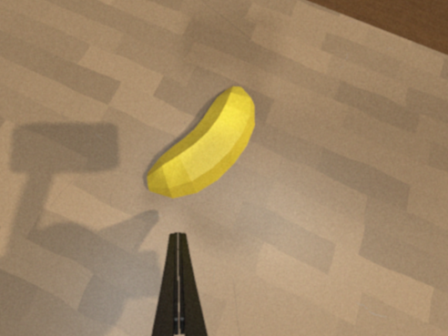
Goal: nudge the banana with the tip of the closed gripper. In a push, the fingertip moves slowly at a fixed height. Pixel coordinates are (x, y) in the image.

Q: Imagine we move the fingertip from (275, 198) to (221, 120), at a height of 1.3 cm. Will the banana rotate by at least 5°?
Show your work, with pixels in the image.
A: In the image, it goes mostly up.
The center of mass is at (210, 142).
The push's line passes right of the center of mass.
Pushing up, right of the center of mass, turns it counterclockwise.
Answer: Yes.
